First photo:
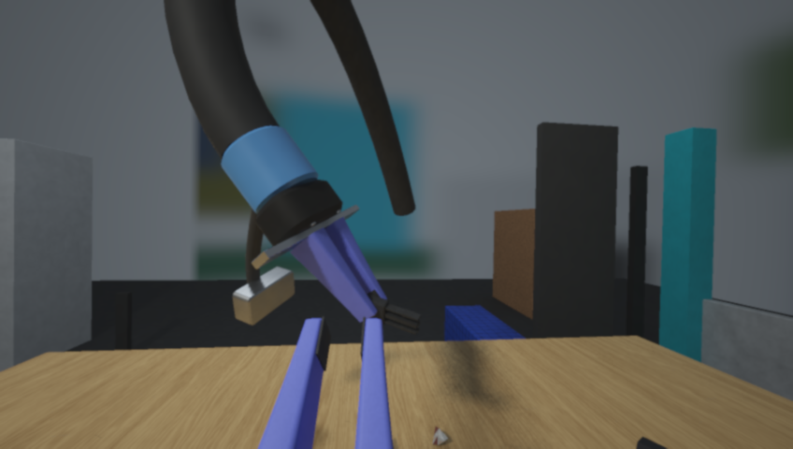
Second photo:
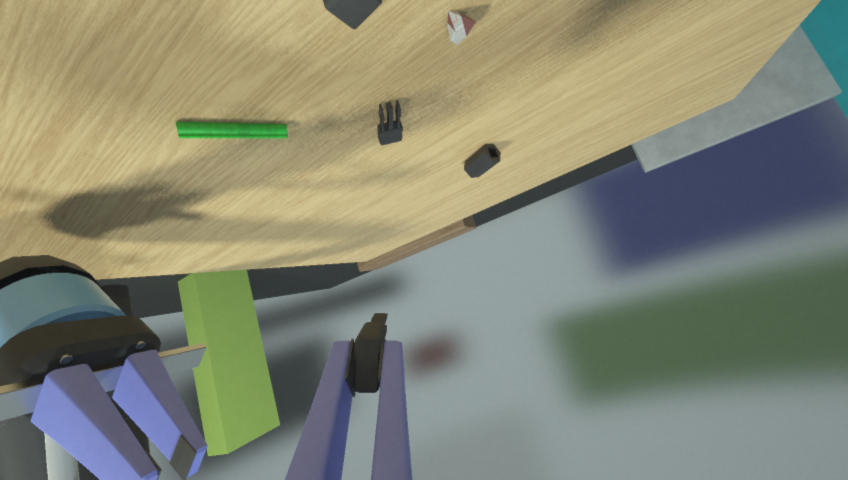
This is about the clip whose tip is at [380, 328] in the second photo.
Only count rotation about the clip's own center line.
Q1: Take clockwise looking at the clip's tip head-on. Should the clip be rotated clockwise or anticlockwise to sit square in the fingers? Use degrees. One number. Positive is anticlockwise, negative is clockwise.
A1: -3

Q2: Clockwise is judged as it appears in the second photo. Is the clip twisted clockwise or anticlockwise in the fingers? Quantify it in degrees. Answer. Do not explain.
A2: clockwise, 3°
